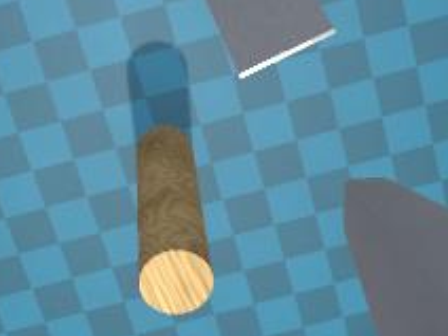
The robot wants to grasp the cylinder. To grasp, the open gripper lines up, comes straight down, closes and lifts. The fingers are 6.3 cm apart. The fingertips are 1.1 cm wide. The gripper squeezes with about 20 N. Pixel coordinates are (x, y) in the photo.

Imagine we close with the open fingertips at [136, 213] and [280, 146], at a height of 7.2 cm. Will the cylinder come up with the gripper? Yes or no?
No
